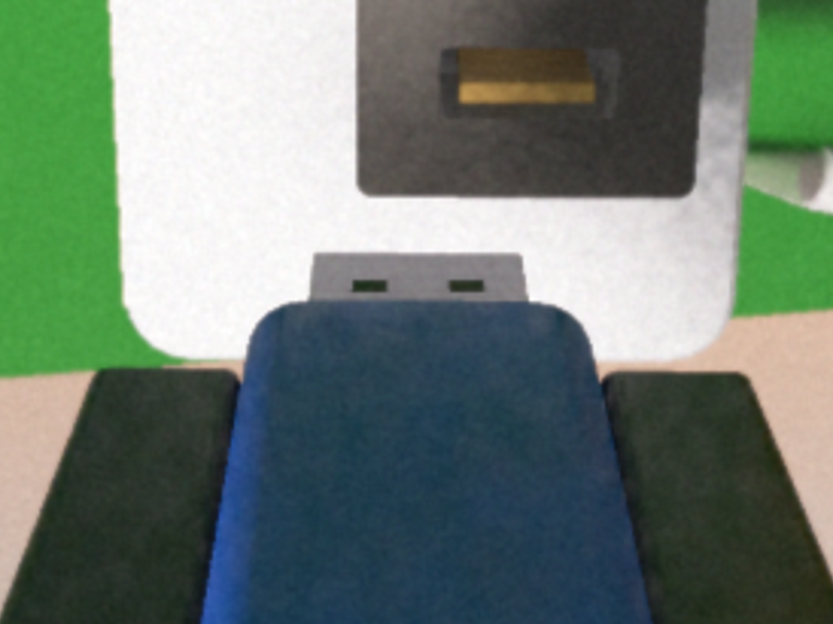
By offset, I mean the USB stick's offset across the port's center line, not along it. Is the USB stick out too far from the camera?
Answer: Yes
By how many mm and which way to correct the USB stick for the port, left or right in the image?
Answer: 8.5 mm right
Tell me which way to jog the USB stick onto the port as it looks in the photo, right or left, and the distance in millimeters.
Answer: Right, 8.5 millimeters
